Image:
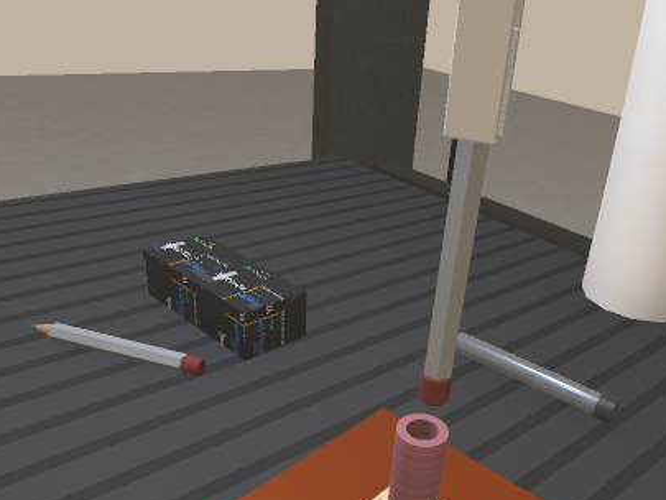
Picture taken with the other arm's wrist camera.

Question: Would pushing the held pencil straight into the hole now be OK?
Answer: Not yet. Tilt the held pencil's top 3° toward the camera, pivoting on its lower end. Shift the held pencil 2 mm left and 2 mm toward the camera. Then push it straight in.
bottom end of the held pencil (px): (433, 399)
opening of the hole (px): (422, 429)
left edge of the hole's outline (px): (406, 427)
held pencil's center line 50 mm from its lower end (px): (455, 257)
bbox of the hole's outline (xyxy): [406, 419, 438, 440]
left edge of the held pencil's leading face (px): (421, 397)
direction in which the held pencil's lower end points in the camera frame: [-0.12, 0.90, 0.43]
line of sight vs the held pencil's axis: 57°
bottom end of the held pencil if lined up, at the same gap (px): (426, 402)
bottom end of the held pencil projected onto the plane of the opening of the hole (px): (429, 426)
